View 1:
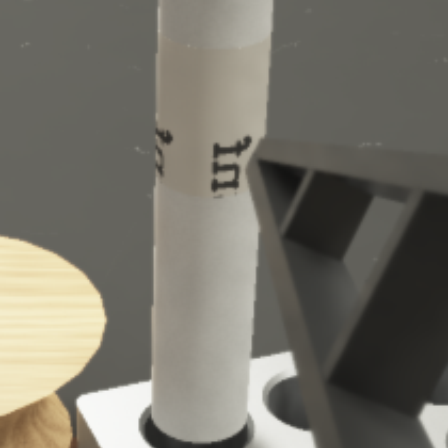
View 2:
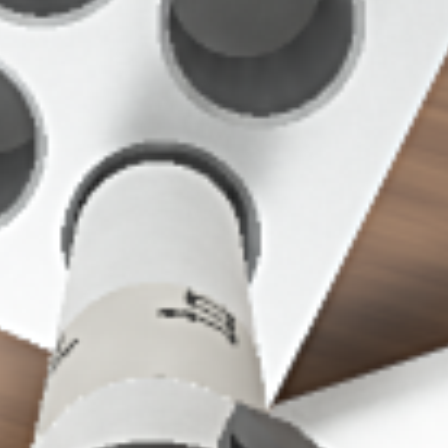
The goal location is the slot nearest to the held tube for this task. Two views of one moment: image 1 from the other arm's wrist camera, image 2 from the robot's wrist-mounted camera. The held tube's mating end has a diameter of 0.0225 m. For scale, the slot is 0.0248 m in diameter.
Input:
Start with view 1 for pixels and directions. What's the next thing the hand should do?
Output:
It's lined up and straight, so guide it straight in.
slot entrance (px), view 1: (196, 425)
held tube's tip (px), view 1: (199, 416)
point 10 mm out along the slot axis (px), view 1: (197, 391)
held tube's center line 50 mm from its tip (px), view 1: (206, 230)
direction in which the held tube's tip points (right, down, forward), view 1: [0.00, 0.84, 0.54]
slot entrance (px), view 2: (161, 240)
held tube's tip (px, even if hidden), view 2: (157, 243)
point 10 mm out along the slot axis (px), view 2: (161, 258)
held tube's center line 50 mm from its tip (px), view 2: (156, 348)
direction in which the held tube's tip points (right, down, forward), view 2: [0.01, -0.33, 0.94]
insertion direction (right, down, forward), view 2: [0.01, -0.33, 0.94]
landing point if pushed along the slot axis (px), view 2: (157, 238)
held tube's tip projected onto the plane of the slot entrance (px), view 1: (198, 425)
